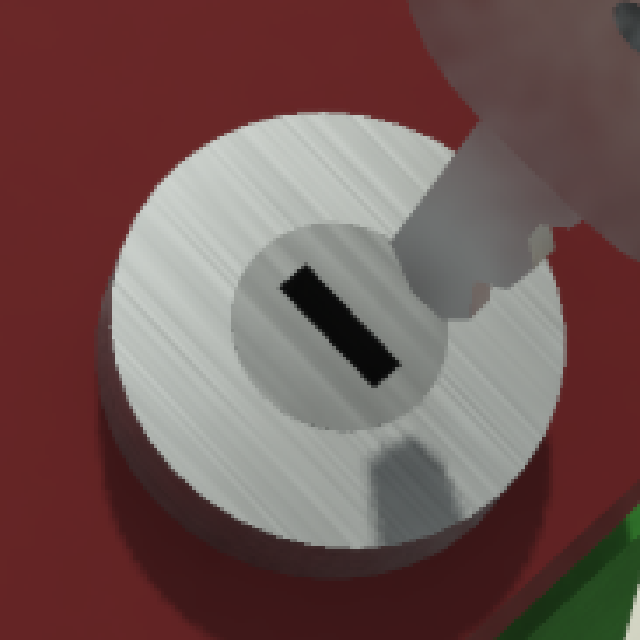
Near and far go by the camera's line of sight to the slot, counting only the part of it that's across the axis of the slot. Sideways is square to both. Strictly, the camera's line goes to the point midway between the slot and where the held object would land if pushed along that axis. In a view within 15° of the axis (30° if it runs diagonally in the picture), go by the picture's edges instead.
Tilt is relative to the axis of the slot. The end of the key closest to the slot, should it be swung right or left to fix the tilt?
It should be swung right.

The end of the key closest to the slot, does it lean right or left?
It leans left.

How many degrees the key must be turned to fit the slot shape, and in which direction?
3° clockwise

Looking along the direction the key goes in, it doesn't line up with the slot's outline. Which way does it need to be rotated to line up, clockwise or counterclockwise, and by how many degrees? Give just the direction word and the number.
clockwise 3

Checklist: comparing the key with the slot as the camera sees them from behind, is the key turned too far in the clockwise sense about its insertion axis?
No

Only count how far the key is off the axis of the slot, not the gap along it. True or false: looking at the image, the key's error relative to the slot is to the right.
True
